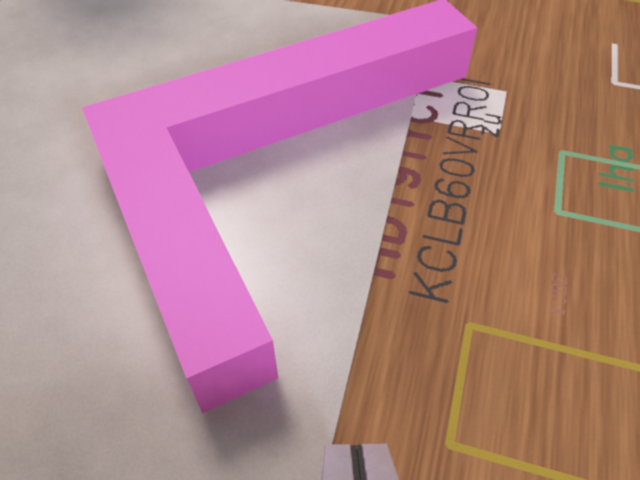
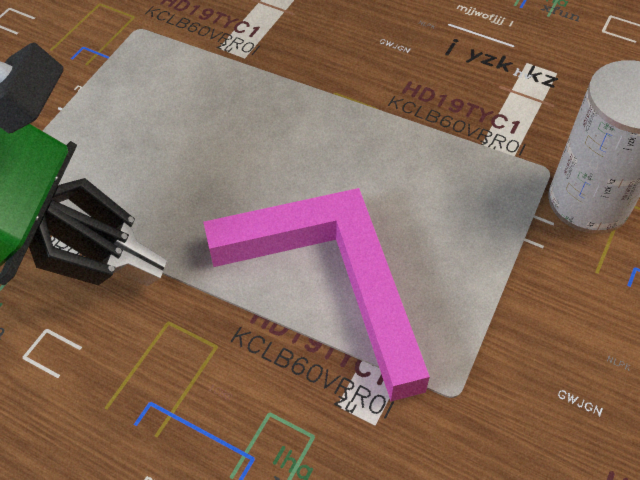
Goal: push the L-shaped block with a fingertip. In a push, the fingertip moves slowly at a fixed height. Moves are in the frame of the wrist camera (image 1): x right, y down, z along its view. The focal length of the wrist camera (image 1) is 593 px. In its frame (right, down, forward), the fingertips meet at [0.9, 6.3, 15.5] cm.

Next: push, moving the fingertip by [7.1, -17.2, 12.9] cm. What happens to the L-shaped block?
It slides along with almost no turn.
